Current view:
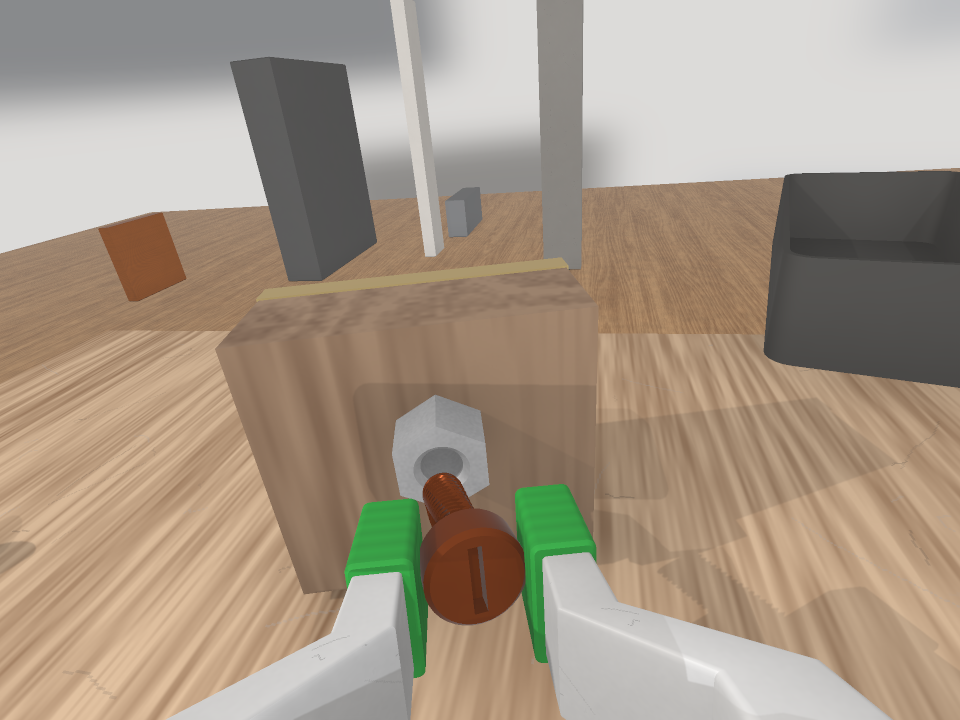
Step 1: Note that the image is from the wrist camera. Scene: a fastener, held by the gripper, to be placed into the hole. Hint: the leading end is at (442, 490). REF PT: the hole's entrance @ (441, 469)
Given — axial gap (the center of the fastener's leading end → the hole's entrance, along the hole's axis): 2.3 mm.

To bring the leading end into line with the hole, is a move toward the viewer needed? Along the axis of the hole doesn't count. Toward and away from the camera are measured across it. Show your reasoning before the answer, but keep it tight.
Leading end at (442, 490), hole at (441, 469)
Gap along the axis ≈ 2.3 mm
Pushed straight in, it lands at (441, 482)
Its miss has a component of 13.0 px away from the viewer
Scale that way ≈ 4.02 px/mm
Offset = 13.0 / 4.02 = 3.2 mm
=> Yes
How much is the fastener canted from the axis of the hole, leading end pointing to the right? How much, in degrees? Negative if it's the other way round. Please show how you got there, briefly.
Leading end at (442, 490)
20 mm back along its center line: (464, 546)
If it were straight, that would be at (443, 576)
The difference has a component of 21.0 px to the right
At about 6.37 px/mm, that's 21.0 / 6.37 = 3.3 mm
Its back end leans asin(3.3 / 20) = 9° that way, so its leading end points to the left
=> -9
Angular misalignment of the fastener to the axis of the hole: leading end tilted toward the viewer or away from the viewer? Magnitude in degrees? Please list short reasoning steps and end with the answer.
Leading end at (442, 490)
20 mm back along its center line: (464, 546)
If it were straight, that would be at (443, 576)
The difference has a component of 23.8 px toward the viewer
At about 4.53 px/mm, that's 23.8 / 4.53 = 5.3 mm
Its back end leans asin(5.3 / 20) = 15° that way, so its leading end points away from the viewer
=> Away, 15°
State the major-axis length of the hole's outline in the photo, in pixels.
43 px
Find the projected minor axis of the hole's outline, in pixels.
34 px
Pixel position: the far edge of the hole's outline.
(442, 486)
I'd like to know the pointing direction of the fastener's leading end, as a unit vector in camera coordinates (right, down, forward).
[-0.25, -0.19, 0.95]
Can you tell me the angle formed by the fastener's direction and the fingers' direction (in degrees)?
11°
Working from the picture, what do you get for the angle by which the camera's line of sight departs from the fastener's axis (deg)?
27°
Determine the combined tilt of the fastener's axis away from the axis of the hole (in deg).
18°
